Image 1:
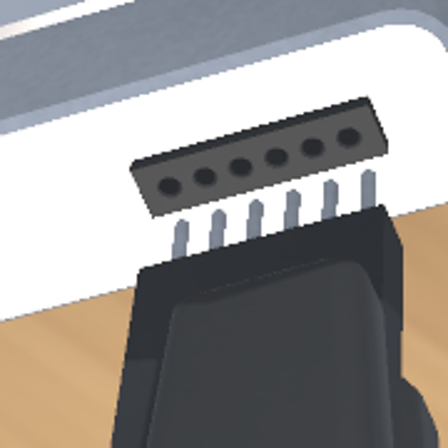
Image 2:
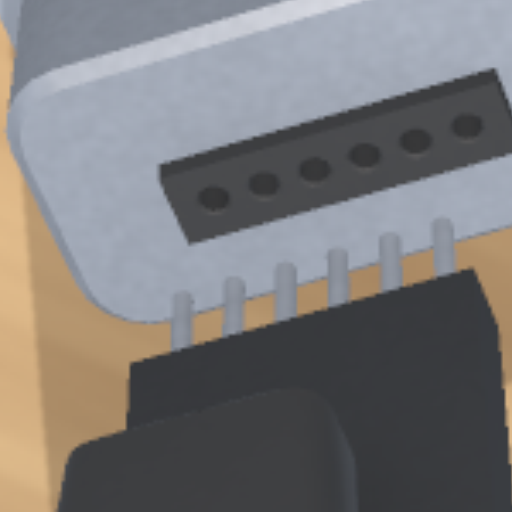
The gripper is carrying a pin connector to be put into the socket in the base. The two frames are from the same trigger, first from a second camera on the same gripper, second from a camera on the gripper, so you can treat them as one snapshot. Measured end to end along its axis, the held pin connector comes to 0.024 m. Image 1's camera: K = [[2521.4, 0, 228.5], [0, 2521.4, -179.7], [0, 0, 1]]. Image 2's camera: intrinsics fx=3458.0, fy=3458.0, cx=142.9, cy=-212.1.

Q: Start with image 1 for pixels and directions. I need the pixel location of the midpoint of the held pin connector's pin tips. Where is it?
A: (274, 200)

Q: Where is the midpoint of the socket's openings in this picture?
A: (258, 163)

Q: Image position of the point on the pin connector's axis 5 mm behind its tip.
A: (270, 249)

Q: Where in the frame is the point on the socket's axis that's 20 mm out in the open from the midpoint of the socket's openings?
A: (242, 366)

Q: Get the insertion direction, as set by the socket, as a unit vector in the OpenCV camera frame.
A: [0.06, -0.48, 0.87]

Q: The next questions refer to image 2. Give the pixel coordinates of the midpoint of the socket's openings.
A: (339, 165)

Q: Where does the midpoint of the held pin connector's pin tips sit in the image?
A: (311, 262)

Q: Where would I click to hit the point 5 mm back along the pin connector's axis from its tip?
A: (312, 332)

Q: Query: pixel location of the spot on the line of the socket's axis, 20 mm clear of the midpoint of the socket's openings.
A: (344, 445)

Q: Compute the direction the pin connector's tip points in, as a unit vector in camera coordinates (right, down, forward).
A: [0.03, -0.51, 0.86]

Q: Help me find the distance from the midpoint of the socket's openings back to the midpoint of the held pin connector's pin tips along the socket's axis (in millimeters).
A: 6 mm

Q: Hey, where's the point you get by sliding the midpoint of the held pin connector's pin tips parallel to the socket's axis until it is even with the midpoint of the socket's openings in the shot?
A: (311, 188)

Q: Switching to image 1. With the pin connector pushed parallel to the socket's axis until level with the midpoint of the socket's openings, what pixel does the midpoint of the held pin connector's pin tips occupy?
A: (278, 146)

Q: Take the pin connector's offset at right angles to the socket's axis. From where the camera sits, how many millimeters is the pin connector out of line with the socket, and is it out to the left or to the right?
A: 1 mm, to the right

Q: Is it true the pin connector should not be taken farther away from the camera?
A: No

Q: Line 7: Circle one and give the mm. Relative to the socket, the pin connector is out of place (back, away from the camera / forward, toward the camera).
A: Forward, toward the camera, 1 mm

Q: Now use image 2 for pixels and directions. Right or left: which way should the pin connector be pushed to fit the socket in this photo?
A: It should be pushed to the right.

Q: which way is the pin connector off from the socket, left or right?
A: left

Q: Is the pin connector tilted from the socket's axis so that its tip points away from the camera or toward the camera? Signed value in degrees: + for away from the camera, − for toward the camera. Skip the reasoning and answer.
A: -1
